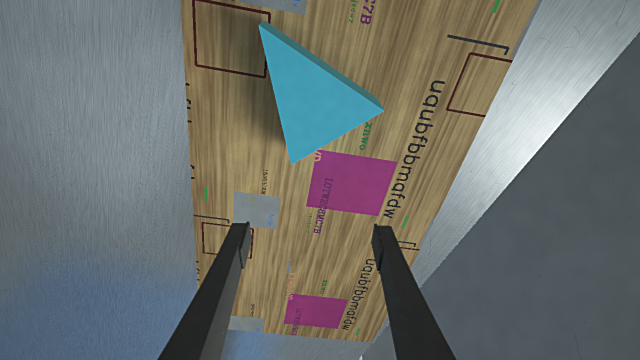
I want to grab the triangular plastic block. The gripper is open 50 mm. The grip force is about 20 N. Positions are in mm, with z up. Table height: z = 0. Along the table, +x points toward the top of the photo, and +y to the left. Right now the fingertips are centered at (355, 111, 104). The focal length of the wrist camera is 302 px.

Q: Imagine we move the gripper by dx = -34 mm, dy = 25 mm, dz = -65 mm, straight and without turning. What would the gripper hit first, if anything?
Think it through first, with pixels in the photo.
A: Path of the gripper's tip: (311, 231) to (276, 203)
Height above the table: 104 mm to 39 mm
Nothing is in the way.
Answer: Nothing
